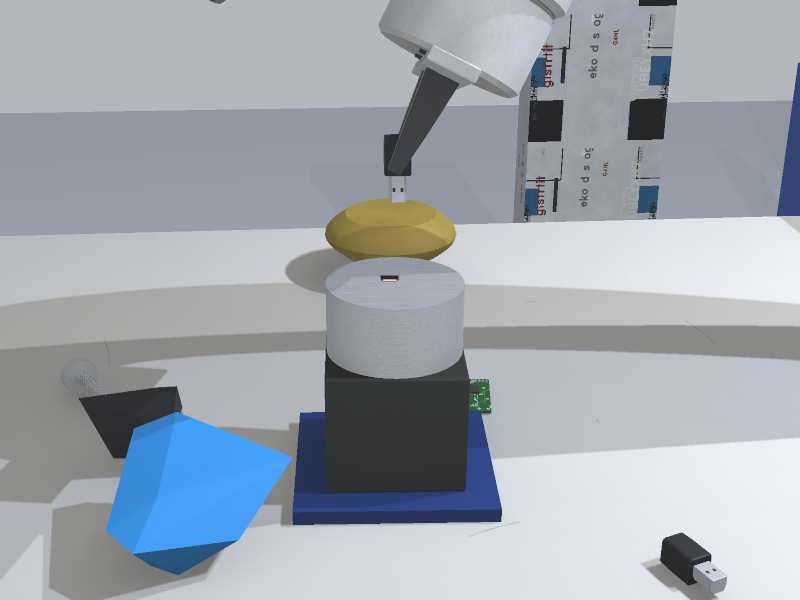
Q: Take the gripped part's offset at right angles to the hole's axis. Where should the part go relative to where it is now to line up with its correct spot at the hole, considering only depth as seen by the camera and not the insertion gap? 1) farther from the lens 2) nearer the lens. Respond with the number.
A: 2

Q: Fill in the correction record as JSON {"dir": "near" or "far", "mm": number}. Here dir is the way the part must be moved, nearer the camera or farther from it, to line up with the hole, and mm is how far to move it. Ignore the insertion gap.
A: {"dir": "near", "mm": 2.5}

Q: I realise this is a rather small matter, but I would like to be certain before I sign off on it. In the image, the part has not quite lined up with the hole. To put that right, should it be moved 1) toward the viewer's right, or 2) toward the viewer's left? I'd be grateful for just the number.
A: 2

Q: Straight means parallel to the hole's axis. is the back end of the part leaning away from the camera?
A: yes

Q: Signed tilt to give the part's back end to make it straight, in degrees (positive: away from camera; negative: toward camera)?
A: -14.7°
